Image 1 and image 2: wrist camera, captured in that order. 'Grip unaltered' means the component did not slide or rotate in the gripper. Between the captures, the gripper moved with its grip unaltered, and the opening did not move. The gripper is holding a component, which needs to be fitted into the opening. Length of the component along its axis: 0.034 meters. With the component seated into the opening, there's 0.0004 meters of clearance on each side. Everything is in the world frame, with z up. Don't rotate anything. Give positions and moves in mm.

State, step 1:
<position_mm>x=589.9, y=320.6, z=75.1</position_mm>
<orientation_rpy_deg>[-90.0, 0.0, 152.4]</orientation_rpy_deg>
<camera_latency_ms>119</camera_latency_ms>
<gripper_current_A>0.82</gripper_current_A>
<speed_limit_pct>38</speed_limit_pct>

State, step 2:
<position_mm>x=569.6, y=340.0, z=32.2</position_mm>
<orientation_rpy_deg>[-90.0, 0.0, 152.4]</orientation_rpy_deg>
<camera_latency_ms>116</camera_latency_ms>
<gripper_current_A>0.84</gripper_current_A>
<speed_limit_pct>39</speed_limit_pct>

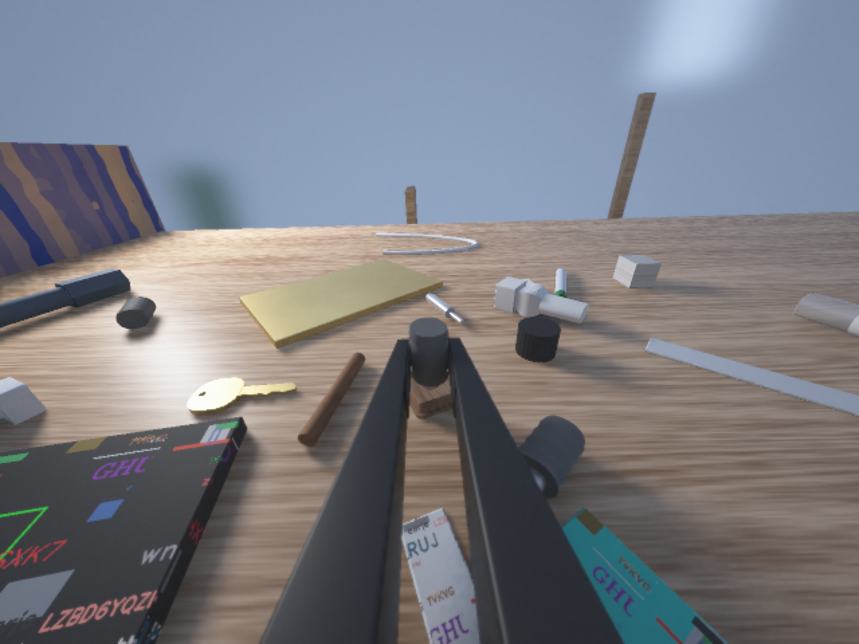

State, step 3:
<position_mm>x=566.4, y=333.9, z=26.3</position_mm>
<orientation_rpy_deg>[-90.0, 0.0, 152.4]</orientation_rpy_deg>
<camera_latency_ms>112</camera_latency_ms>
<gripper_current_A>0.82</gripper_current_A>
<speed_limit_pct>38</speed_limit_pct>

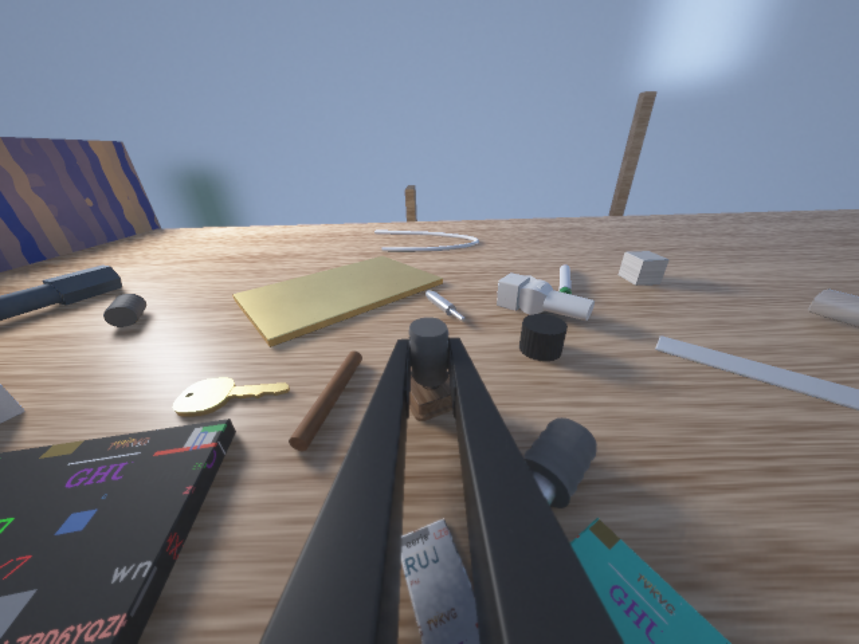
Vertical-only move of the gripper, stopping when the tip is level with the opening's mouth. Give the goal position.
x=566.4, y=333.9, z=26.1
